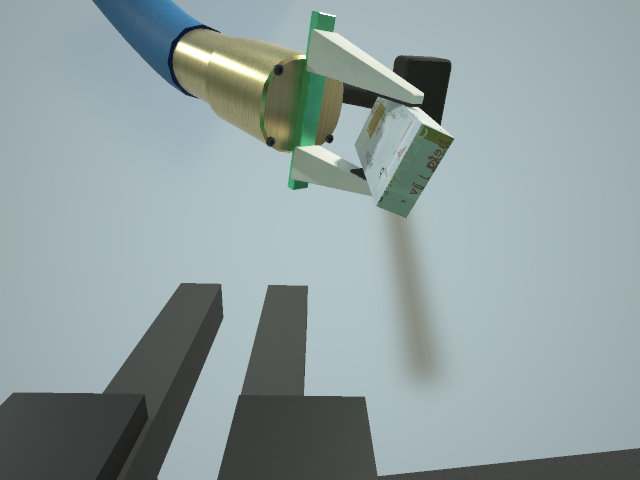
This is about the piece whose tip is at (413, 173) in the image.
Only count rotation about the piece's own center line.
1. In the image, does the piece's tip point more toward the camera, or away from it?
Toward
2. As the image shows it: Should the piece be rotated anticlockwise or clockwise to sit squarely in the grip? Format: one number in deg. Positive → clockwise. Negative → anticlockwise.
-14
